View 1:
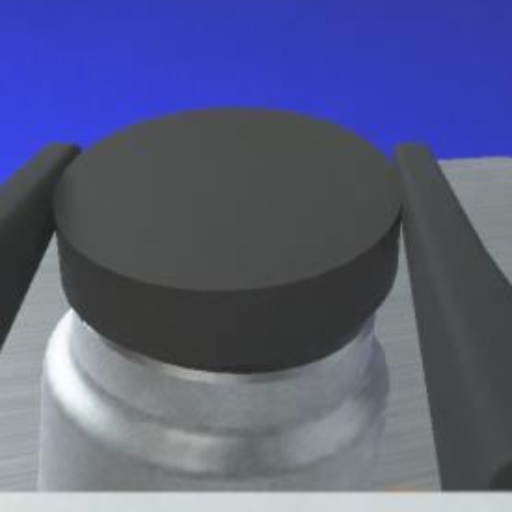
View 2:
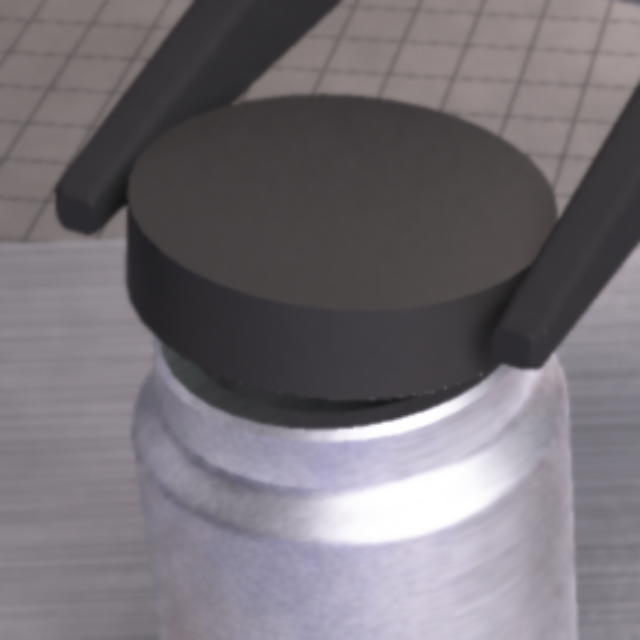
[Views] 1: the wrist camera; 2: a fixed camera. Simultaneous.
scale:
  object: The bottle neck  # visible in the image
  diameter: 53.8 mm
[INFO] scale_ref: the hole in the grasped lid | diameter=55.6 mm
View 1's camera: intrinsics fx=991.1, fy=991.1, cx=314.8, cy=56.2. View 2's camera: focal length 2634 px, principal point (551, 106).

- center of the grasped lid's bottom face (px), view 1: (231, 252)
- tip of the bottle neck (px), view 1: (228, 284)
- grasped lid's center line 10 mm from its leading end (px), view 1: (230, 204)
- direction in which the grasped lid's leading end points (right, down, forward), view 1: [-0.02, 0.91, 0.40]
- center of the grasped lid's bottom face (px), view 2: (338, 281)
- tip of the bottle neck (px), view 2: (342, 316)
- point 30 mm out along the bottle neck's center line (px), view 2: (326, 136)
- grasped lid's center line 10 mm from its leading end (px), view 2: (342, 220)
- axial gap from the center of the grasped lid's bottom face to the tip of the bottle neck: 6.2 mm
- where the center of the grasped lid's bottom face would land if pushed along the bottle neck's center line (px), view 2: (341, 317)
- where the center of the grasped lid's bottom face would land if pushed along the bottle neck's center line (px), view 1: (228, 283)
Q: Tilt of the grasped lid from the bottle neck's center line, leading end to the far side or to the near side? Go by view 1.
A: far side
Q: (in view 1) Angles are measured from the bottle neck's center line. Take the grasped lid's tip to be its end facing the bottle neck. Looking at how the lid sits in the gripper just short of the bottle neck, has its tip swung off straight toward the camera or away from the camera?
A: Its tip has swung 5° away from the camera.
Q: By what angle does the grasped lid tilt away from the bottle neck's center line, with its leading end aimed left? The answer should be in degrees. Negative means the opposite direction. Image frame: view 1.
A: -6
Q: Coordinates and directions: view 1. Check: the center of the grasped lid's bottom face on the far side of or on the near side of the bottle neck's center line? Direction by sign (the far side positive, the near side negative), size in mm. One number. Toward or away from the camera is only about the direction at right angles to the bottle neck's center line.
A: 0.2
